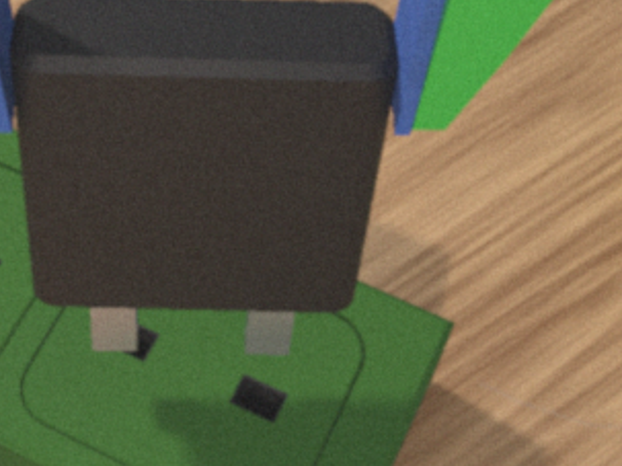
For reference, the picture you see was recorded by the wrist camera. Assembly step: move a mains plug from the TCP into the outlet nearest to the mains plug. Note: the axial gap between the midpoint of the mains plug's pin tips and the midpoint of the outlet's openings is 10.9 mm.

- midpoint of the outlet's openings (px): (193, 367)
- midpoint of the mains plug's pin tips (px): (190, 343)
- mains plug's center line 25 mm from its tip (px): (195, 229)
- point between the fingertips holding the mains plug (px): (203, 93)
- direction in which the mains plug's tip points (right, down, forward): [-0.03, 0.67, 0.74]
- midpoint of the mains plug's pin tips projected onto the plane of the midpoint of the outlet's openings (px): (190, 372)

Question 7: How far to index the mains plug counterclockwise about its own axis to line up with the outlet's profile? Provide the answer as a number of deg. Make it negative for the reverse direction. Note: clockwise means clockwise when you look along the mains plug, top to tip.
-26

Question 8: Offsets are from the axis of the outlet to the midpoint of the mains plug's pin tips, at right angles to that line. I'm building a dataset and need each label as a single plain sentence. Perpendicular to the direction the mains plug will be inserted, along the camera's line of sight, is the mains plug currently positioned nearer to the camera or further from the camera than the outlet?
It is positioned nearer to the camera.

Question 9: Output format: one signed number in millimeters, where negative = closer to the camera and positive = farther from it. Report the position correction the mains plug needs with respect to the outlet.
0.8

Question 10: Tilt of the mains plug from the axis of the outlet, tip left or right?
left

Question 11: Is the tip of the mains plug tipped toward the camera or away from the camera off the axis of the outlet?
toward

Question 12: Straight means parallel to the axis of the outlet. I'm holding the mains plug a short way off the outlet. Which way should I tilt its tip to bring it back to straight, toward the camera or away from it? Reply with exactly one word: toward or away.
away
